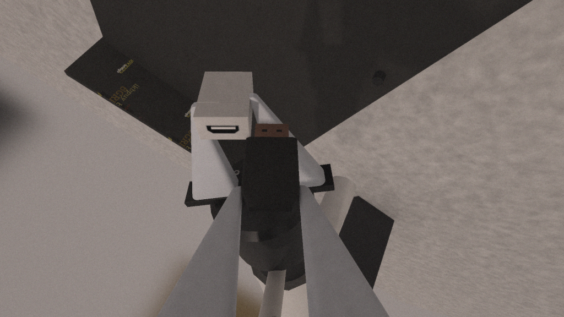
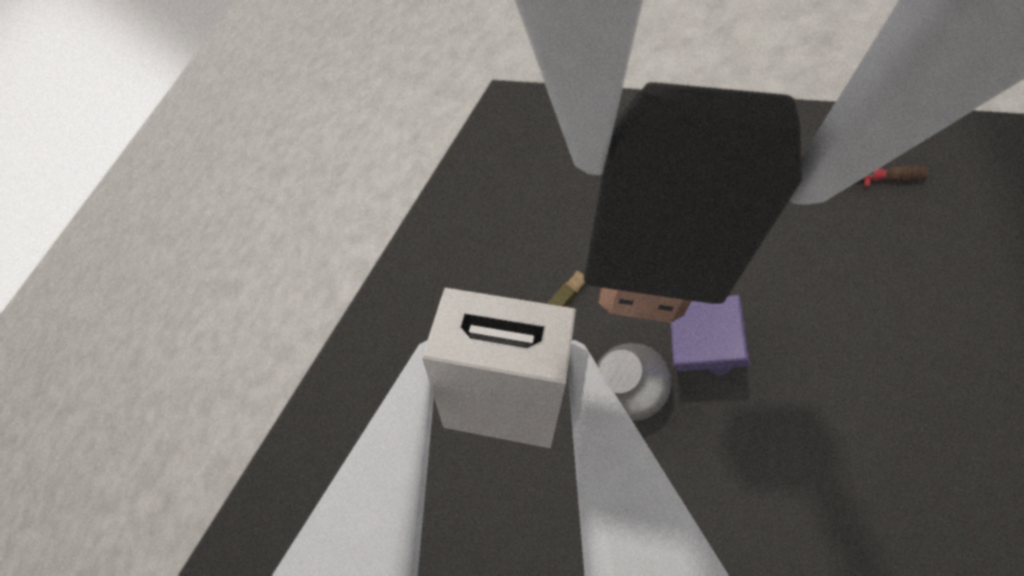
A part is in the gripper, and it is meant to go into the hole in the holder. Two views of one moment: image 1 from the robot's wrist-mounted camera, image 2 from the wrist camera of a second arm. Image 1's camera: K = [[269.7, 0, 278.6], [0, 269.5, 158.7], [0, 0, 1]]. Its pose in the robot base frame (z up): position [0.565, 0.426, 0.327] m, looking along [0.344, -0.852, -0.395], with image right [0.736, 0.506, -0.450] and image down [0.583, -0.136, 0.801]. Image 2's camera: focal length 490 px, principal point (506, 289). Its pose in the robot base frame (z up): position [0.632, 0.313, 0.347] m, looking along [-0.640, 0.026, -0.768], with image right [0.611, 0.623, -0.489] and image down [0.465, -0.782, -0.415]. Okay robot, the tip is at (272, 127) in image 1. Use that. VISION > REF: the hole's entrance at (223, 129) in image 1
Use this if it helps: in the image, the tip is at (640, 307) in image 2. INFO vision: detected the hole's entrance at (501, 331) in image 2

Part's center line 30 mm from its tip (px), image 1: (270, 186)
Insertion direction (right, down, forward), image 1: [-0.02, -0.79, 0.62]
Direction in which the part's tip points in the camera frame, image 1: [0.00, -0.79, 0.61]
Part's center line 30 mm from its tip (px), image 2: (693, 170)
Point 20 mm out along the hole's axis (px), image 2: (499, 259)
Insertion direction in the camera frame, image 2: [0.00, 0.57, 0.82]
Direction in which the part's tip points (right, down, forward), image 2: [0.02, 0.57, 0.82]
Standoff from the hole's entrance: 4.7 mm
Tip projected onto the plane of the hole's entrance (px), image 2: (634, 322)
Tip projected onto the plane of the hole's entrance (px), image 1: (272, 119)
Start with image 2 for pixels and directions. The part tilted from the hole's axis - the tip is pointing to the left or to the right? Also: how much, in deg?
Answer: Right, 0.9 degrees
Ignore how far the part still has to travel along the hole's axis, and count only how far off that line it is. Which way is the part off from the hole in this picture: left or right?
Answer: right
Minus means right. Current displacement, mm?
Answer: -22.2 mm
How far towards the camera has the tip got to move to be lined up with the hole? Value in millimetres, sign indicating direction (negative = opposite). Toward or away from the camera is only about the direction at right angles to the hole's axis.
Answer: 7.4
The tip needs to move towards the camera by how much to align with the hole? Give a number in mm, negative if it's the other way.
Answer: 7.4
